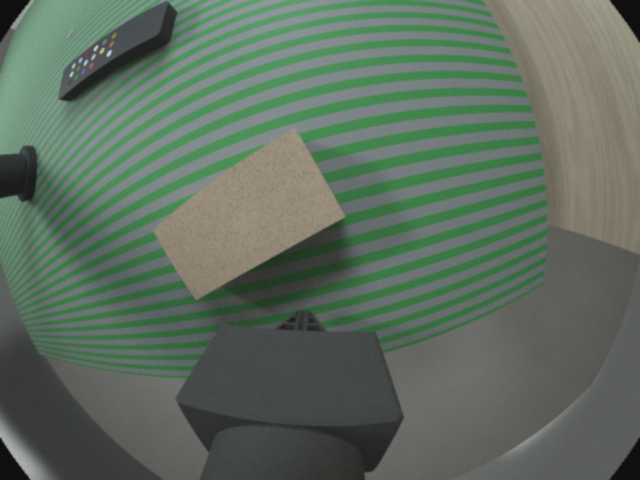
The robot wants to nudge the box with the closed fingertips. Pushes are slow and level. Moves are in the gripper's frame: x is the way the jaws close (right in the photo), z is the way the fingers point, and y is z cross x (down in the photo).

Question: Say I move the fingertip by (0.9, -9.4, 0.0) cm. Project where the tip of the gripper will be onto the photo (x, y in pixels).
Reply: (319, 186)

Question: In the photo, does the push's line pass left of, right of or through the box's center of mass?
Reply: Right of it

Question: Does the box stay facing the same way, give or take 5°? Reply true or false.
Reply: false
